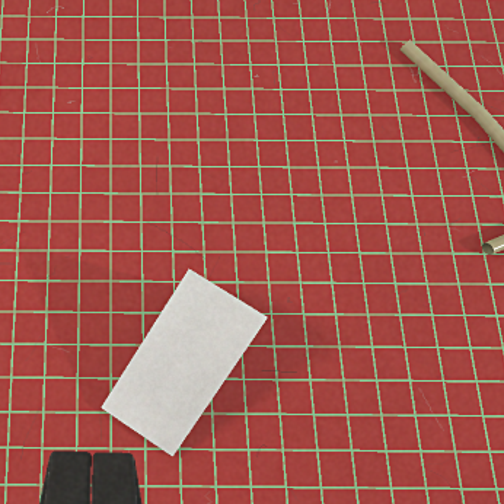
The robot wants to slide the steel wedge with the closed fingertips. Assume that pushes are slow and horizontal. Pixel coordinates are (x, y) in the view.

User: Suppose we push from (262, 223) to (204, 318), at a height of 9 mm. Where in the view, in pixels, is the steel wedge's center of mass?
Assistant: (189, 347)

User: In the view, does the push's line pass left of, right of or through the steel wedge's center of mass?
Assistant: Through it

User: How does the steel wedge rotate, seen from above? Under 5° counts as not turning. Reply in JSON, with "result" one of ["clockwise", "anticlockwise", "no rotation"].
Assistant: {"result": "no rotation"}
